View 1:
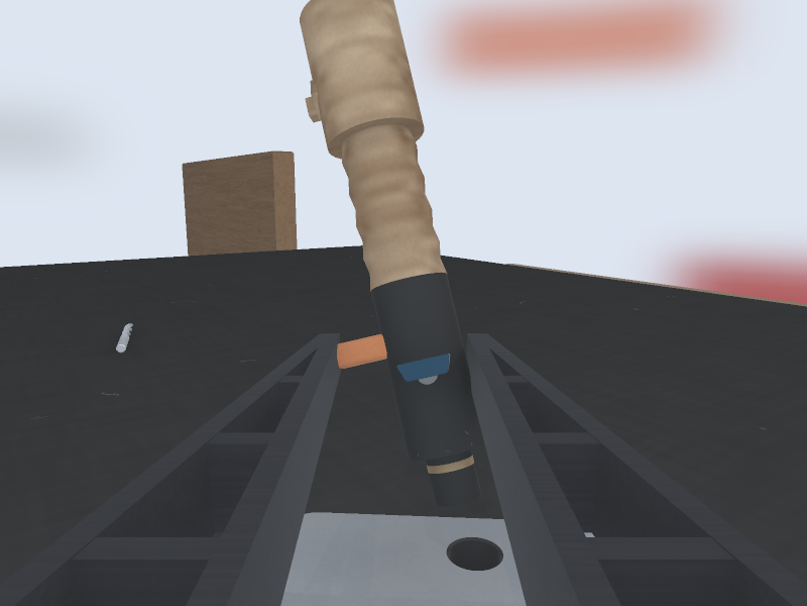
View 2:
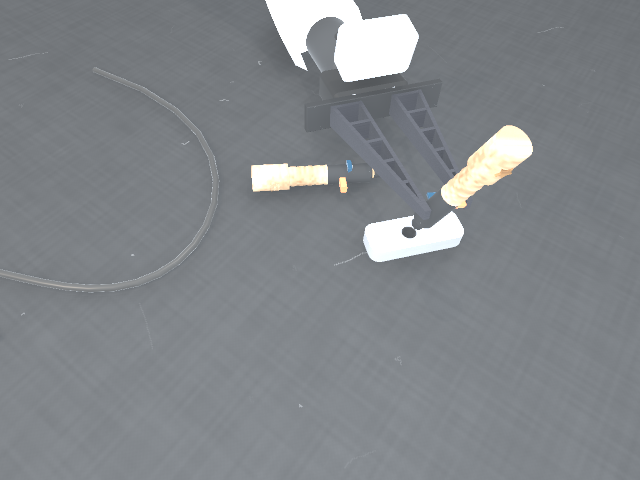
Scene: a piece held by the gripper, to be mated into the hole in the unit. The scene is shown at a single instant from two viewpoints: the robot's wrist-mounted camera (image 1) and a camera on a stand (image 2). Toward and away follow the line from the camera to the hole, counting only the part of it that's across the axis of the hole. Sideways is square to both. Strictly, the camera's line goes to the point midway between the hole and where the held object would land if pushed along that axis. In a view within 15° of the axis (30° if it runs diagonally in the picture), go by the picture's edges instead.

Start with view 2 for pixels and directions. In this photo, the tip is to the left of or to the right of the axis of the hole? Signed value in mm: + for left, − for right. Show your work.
Tip at (416, 224), hole at (408, 232)
Gap along the axis ≈ 10.3 mm
Pushed straight in, it lands at (414, 233)
Its miss has a component of 5.0 px right
Scale that way ≈ 1.41 px/mm
Offset = 5.0 / 1.41 = 3.5 mm
So: -3.5
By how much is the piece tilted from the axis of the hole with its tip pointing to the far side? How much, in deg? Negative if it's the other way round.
5
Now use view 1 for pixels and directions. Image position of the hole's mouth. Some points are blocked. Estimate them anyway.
(474, 553)
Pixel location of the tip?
(458, 499)
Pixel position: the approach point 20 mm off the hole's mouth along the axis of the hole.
(477, 456)
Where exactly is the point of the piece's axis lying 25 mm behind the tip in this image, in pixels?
(429, 372)
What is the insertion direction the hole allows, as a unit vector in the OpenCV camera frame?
[0.00, 0.98, 0.18]
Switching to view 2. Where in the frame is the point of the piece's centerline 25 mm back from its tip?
(436, 208)
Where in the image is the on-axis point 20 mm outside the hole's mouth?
(414, 214)
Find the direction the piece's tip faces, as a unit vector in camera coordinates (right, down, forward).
[-0.33, 0.40, 0.85]
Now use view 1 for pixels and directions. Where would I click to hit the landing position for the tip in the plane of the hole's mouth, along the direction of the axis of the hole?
(457, 547)
